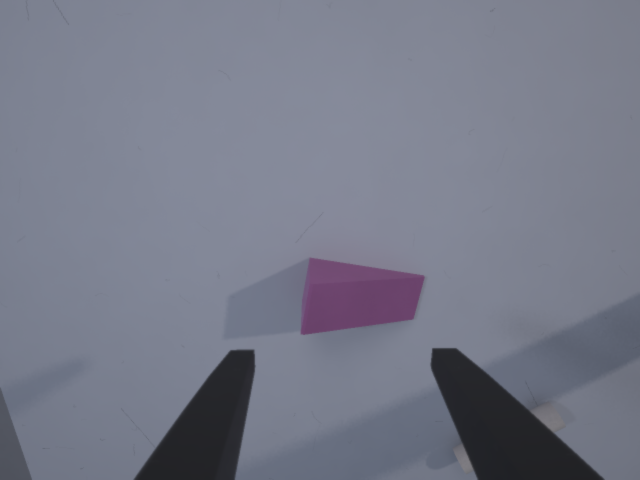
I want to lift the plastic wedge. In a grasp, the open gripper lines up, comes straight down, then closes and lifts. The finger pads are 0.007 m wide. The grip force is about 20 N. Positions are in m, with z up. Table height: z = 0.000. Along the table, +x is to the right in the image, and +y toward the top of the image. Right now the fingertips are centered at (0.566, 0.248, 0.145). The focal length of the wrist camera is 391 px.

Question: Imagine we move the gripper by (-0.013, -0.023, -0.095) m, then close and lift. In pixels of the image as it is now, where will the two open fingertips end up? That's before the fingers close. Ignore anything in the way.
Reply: (256, 293) and (351, 293)

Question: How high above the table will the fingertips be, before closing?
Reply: 0.050 m

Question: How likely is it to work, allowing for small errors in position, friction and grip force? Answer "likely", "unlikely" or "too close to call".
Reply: unlikely

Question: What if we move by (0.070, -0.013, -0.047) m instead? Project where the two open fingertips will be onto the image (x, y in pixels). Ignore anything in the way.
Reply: (441, 318) and (561, 317)

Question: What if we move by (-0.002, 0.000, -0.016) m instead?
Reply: (256, 330) and (411, 329)
